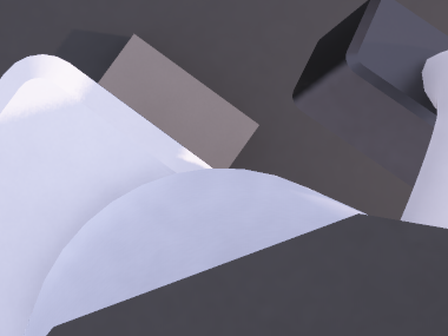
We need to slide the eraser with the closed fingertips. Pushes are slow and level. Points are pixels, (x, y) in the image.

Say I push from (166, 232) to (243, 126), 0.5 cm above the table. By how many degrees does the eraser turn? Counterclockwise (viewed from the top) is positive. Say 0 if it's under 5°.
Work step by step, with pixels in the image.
In the image, it goes mostly up.
The center of mass is at (176, 104).
The push's line passes right of the center of mass.
Pushing up, right of the center of mass, turns it counterclockwise.
Answer: 43
